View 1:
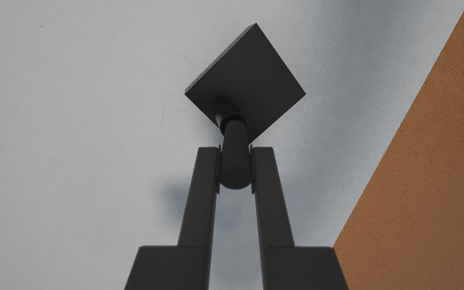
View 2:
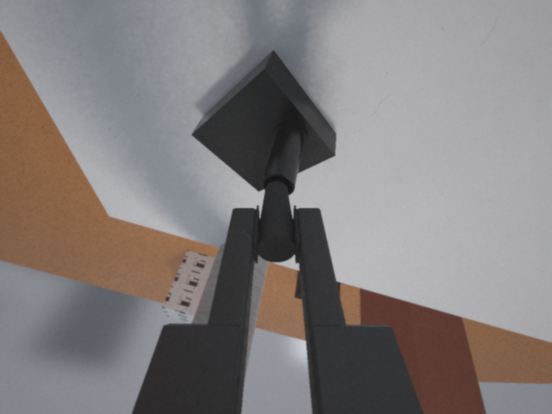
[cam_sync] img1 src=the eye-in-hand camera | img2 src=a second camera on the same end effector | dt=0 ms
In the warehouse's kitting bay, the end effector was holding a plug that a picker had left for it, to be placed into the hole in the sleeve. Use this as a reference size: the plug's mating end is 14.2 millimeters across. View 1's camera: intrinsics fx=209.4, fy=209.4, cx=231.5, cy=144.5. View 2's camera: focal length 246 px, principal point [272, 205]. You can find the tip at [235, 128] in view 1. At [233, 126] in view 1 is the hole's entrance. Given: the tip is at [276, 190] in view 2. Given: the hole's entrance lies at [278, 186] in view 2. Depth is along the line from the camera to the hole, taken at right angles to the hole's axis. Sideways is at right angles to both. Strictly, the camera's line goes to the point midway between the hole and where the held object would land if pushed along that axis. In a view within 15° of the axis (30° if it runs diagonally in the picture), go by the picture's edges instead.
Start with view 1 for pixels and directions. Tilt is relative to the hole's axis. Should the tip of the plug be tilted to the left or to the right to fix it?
The tip should be tilted to the left.
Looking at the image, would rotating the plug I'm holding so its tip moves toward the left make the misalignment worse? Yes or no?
No
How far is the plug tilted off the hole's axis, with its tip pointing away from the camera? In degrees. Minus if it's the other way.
-8.2
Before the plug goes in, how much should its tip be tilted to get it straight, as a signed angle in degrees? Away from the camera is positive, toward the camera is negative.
+8.2°
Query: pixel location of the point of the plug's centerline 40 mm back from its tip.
[235, 178]
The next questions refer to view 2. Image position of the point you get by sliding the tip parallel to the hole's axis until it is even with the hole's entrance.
[277, 186]
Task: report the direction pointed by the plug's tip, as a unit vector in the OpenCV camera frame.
[0.01, -0.62, 0.78]
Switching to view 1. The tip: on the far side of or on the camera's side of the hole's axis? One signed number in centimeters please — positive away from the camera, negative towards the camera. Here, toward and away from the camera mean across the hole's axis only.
0.03
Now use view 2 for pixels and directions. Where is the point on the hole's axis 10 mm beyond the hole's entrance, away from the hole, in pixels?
[274, 201]
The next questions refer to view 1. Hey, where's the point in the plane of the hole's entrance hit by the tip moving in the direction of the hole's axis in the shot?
[234, 126]
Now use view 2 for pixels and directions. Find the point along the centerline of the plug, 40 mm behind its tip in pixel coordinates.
[276, 250]
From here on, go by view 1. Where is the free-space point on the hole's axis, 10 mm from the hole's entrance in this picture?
[237, 132]
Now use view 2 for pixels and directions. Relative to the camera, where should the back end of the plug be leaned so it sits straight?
Away from the camera
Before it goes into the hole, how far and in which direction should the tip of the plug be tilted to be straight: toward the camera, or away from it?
15.9° toward the camera
